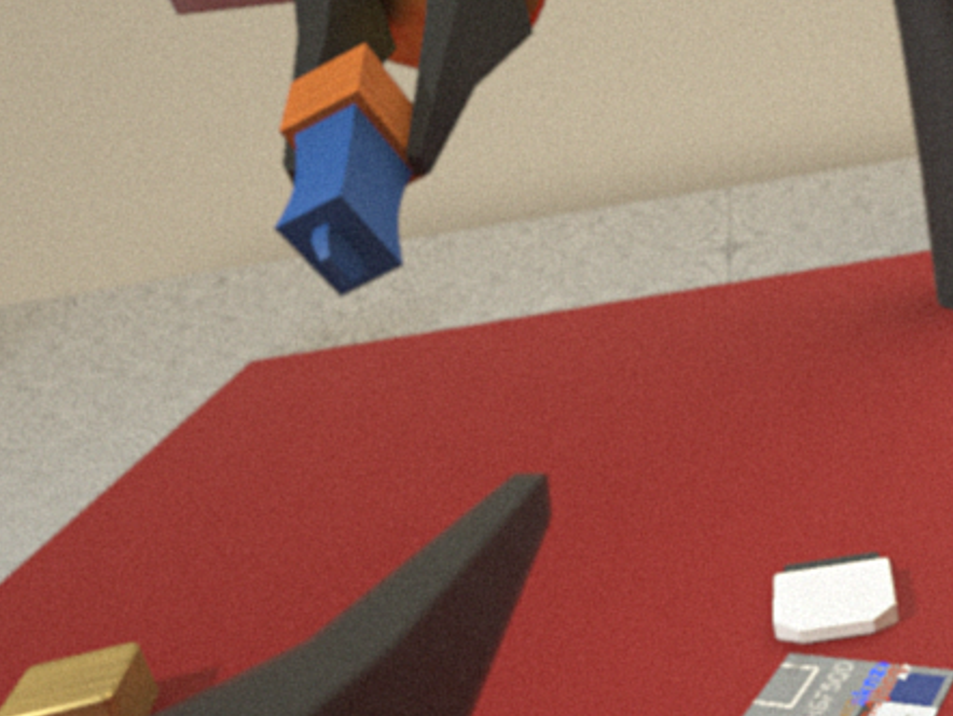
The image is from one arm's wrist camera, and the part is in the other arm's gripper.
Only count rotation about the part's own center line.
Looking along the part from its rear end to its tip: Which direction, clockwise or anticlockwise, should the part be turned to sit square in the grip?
anticlockwise

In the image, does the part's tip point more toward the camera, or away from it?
toward

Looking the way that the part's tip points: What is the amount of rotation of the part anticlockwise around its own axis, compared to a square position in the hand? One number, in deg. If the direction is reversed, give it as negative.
-18.9

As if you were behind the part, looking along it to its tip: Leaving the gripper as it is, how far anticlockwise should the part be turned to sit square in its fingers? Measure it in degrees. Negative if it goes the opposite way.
18.9
